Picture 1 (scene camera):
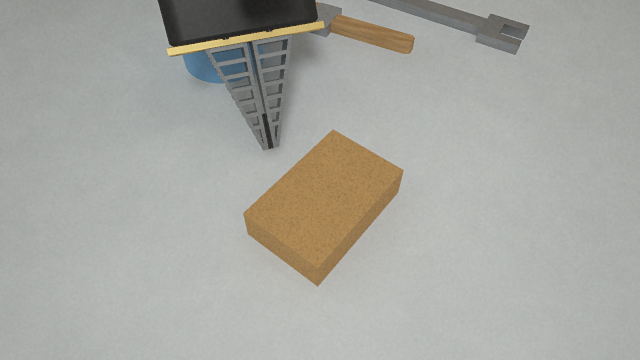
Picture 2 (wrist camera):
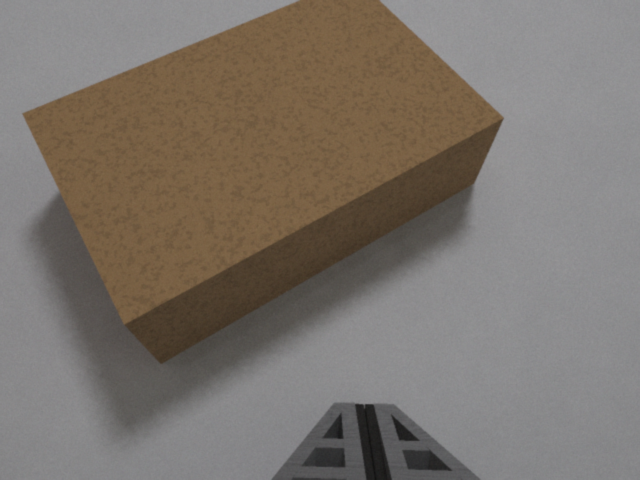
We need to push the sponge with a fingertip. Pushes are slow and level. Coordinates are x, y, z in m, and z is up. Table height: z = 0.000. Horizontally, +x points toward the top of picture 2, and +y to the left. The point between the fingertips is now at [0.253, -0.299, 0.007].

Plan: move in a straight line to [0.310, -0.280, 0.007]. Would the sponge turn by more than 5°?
No.

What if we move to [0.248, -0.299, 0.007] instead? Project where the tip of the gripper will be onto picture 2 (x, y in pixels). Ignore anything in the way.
[364, 451]

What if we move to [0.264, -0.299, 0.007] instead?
[361, 379]

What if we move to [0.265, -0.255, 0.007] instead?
[178, 376]
